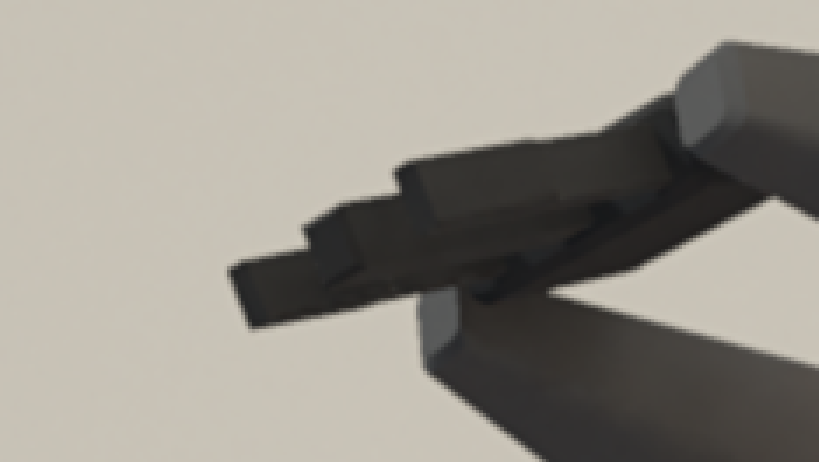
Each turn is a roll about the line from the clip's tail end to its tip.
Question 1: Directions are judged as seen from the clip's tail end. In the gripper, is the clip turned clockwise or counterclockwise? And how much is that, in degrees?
counterclockwise, 9°
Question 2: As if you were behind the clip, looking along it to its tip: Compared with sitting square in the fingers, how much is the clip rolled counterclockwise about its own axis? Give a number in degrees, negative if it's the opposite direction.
9
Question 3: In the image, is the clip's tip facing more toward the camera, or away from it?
toward
